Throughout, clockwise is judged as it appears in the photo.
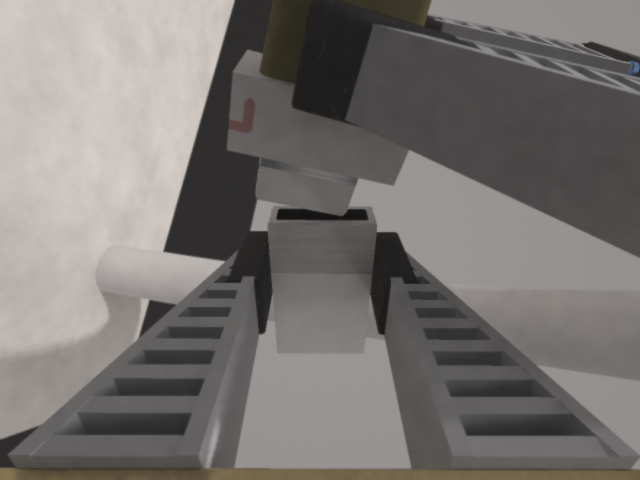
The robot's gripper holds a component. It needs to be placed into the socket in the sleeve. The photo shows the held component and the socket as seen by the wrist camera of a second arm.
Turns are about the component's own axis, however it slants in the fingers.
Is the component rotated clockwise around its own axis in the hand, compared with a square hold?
no
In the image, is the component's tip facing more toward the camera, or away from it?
away
